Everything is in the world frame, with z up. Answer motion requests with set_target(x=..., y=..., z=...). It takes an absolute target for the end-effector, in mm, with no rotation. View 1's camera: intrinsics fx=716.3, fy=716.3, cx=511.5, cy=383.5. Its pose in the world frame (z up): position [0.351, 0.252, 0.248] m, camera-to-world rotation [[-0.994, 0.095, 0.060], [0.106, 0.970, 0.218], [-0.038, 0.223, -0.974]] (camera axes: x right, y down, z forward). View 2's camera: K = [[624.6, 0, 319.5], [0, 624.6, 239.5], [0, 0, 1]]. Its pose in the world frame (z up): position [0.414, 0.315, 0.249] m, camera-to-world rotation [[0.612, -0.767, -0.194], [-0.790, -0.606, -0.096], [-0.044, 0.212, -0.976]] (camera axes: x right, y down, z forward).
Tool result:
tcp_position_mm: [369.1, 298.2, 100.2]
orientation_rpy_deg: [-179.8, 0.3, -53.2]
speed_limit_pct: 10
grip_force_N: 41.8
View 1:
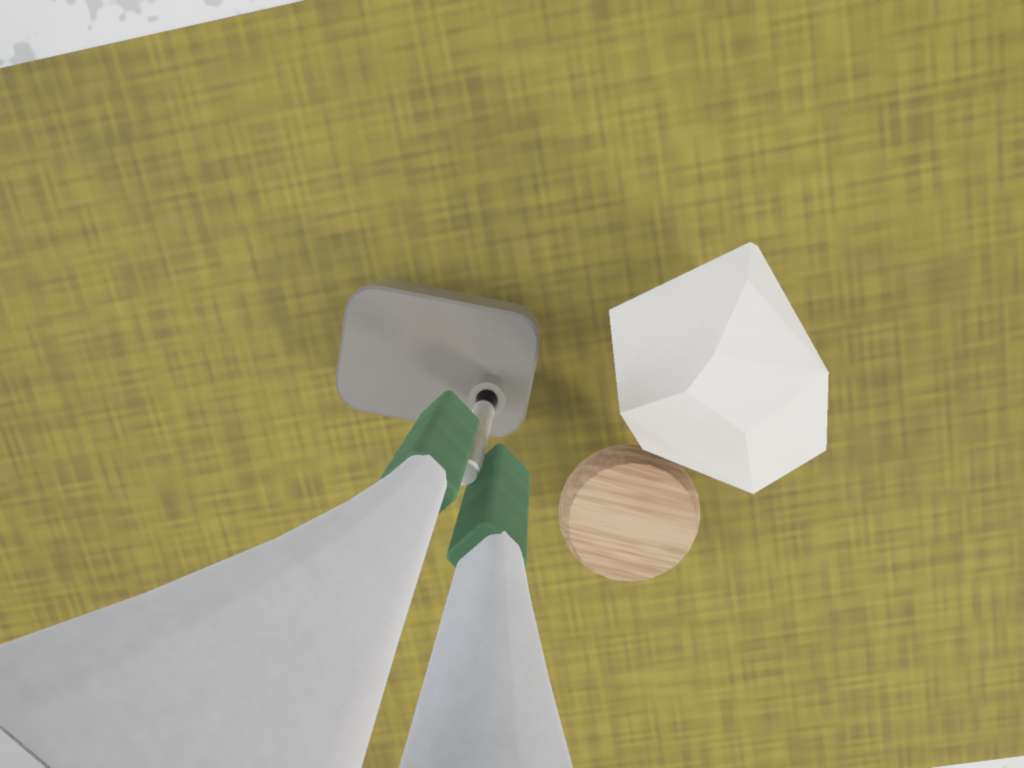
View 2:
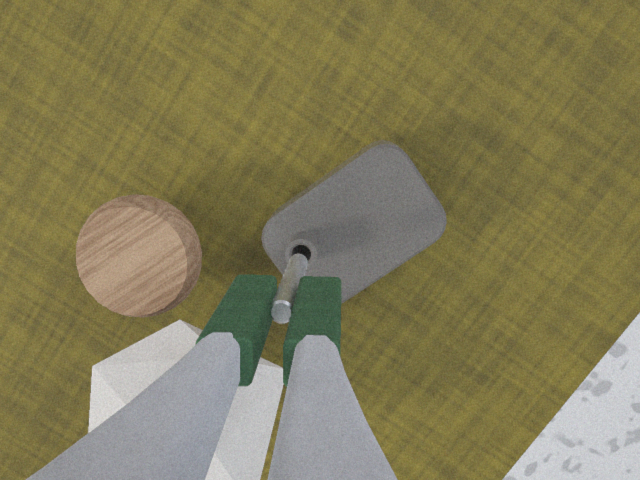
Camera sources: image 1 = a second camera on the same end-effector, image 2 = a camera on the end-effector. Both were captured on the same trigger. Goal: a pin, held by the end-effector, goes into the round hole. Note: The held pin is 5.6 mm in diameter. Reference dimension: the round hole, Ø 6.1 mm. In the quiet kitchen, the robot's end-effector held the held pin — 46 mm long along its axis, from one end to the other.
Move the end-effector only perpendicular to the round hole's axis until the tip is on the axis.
set_target(x=369.1, y=298.2, z=100.2)
